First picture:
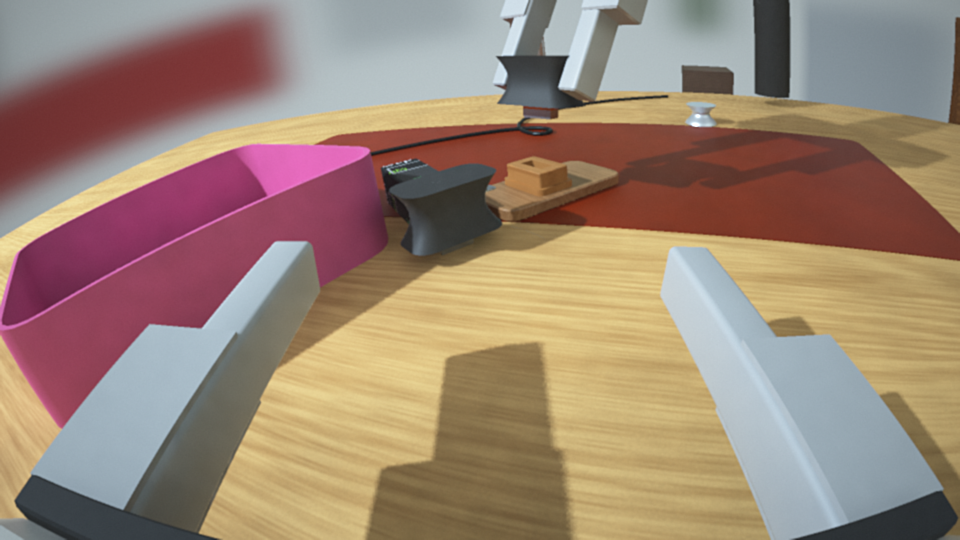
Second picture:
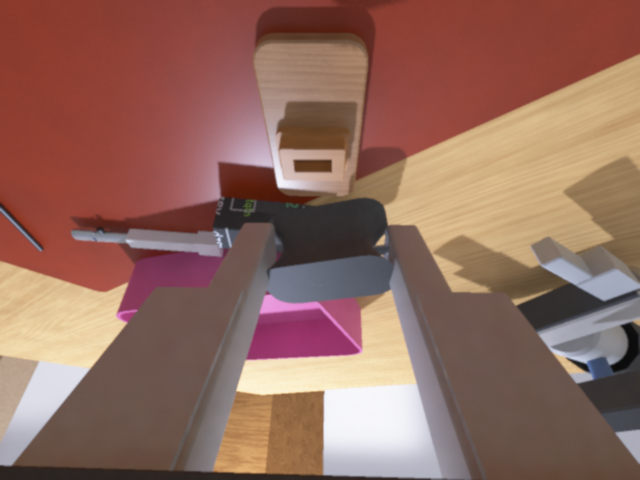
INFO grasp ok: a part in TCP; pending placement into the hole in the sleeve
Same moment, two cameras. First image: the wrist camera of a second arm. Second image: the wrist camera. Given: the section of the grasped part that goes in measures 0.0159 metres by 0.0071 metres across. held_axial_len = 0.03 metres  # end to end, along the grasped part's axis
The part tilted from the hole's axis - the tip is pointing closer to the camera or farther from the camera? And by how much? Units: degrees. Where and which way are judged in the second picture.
Farther, 6 deg
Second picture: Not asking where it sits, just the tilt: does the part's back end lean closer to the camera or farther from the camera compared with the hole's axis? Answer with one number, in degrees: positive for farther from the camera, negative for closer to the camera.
-6
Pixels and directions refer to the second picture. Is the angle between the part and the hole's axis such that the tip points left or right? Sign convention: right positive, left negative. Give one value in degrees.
0
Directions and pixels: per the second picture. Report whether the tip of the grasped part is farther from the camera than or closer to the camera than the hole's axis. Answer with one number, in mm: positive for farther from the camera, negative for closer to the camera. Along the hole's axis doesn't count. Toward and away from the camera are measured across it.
+0.1
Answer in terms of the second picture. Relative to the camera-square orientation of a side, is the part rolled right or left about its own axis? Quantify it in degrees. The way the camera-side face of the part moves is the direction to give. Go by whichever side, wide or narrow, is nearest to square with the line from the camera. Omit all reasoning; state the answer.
Left, 15 deg
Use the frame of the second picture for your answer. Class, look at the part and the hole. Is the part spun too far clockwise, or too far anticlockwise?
anticlockwise
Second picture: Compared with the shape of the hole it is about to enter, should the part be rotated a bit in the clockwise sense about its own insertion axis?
Yes
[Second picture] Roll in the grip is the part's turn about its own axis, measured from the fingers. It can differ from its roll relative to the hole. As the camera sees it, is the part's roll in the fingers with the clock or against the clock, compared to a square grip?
against the clock
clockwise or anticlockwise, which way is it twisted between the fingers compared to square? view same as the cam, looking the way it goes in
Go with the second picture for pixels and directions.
anticlockwise
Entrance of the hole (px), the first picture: [536, 164]
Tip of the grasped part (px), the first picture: [540, 117]
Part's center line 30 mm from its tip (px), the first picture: [540, 56]
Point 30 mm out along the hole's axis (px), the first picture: [531, 106]
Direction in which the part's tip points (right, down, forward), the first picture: [0.04, 0.90, 0.43]
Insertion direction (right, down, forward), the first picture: [0.12, 0.87, 0.47]
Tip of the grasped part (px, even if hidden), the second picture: [328, 214]
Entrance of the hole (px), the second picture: [312, 166]
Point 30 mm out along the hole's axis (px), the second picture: [309, 223]
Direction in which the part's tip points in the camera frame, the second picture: [0.02, -0.79, 0.61]
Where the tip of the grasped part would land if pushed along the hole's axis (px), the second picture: [329, 167]
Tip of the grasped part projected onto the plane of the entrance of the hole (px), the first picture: [544, 167]
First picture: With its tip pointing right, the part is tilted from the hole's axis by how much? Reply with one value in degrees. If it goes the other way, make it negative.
-5
